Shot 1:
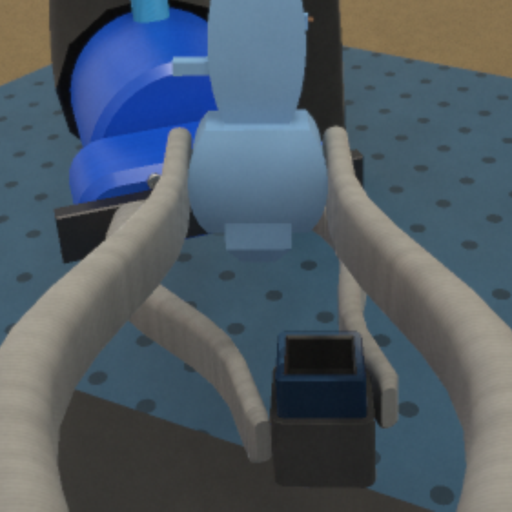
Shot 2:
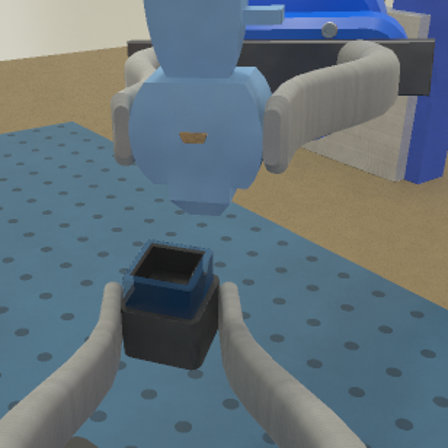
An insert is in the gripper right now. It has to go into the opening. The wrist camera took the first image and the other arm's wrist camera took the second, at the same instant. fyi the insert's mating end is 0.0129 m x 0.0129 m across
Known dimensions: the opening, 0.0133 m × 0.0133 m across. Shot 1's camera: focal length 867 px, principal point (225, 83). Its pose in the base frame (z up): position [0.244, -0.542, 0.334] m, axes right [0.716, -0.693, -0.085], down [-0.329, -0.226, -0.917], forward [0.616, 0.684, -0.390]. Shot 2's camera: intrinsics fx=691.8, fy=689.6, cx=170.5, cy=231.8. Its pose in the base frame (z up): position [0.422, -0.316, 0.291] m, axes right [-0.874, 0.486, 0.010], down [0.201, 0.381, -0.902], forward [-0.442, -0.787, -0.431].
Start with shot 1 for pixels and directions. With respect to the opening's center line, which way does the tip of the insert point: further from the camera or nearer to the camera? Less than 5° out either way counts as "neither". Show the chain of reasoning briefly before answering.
Tip at (258, 254)
50 mm back along its center line: (256, 19)
If it were straight, that would be at (244, 16)
The difference has a component of 2.4 px nearer to the camera
At about 1.0 px/mm, that's 2.4 / 1.0 = 2.4 mm
Its back end leans asin(2.4 / 50) = 3° that way, so its tip points further from the camera
So: neither
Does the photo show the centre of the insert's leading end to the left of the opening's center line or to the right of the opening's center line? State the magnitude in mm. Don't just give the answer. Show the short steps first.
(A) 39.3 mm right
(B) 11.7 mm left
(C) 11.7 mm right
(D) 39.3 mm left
Tip at (258, 254), opening at (319, 354)
Gap along the axis ≈ 20.4 mm
Pushed straight in, it lands at (263, 341)
Its miss has a component of 56.0 px to the left
Scale that way ≈ 4.79 px/mm
Offset = 56.0 / 4.79 = 11.7 mm
So: B
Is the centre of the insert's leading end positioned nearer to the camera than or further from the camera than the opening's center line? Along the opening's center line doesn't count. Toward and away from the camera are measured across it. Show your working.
Shot 1: tip at (258, 254), opening at (319, 354)
Shot 2: tip at (207, 207), opening at (168, 263)
Let g be the gap along the axis, d the offset away from shot 1's camera, and s the offset to the right in shot 1
s ≈ -11.7 mm
In shot 1 it looks 19.8 mm out along the axis: 0.84 g + 0.54 d + 0.02 s = 19.8
In shot 2 it looks 11.5 mm out along the axis: 0.82 g - 0.55 d + 0.19 s = 11.5
Solving: g = 20.4 mm, d = 5.4 mm
So: further
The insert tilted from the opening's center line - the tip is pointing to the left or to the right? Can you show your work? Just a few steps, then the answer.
Tip at (258, 254)
50 mm back along its center line: (256, 19)
If it were straight, that would be at (244, 16)
The difference has a component of 11.7 px to the right
At about 5.26 px/mm, that's 11.7 / 5.26 = 2.2 mm
Its back end leans asin(2.2 / 50) = 3° that way, so its tip points to the left
So: left
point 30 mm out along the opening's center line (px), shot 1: (314, 220)
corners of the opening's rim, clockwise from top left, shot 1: (288, 336), (351, 336), (354, 372), (286, 372)
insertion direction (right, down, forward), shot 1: [0.06, 0.96, 0.26]
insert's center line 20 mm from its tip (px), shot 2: (202, 120)
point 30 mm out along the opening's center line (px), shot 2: (161, 152)
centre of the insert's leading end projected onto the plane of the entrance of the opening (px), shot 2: (209, 282)
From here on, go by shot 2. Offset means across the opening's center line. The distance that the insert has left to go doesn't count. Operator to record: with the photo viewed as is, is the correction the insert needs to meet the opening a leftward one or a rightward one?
Leftward
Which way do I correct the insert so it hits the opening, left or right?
left
